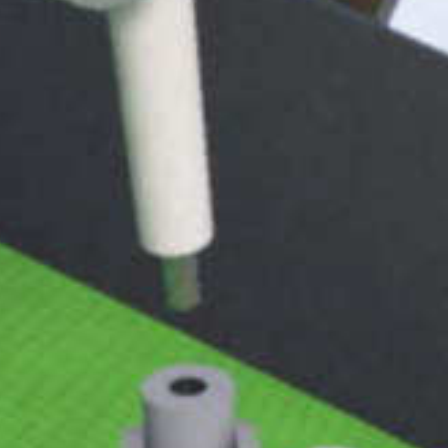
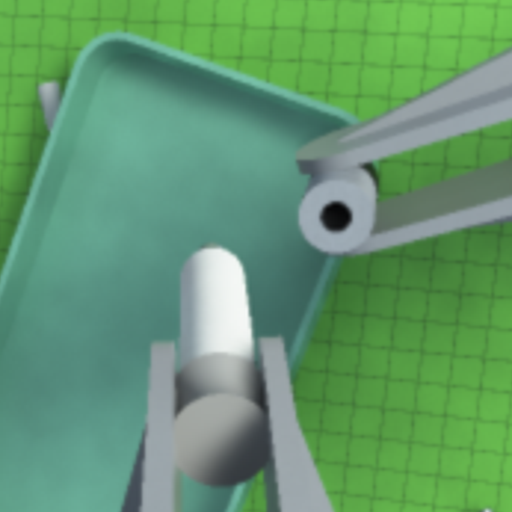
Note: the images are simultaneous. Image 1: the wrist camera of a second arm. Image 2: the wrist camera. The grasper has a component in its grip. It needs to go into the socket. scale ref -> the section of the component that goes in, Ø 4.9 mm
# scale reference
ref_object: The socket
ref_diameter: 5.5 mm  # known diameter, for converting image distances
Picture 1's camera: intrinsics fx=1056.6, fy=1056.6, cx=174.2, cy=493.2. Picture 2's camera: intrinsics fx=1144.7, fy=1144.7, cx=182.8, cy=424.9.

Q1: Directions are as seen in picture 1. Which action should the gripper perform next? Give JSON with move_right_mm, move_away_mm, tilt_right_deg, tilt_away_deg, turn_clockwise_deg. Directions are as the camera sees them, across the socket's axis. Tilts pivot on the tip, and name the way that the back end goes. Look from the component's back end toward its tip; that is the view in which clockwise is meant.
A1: {"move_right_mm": 0.2, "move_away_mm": -22.7, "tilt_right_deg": 4, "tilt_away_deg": 10, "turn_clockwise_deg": 0}
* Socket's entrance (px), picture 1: (187, 386)
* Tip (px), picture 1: (183, 301)
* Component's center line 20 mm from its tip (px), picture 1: (170, 183)
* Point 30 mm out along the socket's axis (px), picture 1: (180, 171)
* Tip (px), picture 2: (210, 255)
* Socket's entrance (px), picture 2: (336, 216)
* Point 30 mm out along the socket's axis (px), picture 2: (323, 274)
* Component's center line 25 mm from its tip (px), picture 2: (213, 307)
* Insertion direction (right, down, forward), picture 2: [0.18, -0.44, 0.88]
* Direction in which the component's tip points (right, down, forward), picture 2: [0.00, -0.45, 0.89]
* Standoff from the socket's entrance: 2.2 mm
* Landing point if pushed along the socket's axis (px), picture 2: (212, 252)
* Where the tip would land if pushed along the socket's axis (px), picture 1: (183, 314)
